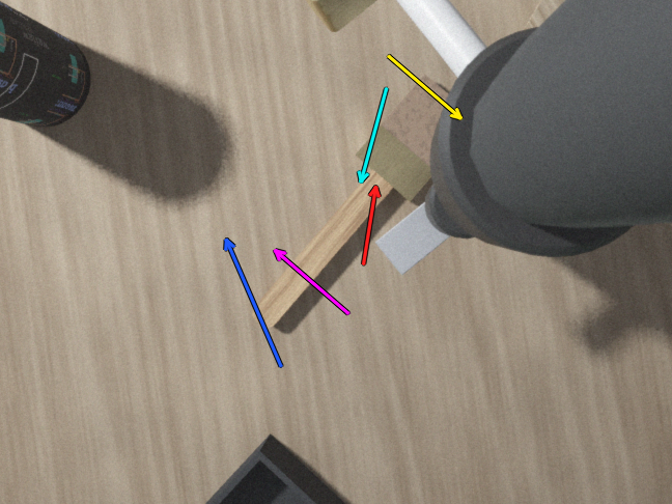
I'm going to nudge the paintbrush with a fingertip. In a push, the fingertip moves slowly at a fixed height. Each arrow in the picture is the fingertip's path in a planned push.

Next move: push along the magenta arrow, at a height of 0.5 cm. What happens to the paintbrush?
It slides, and turns clockwise by about 20° (seen from above).
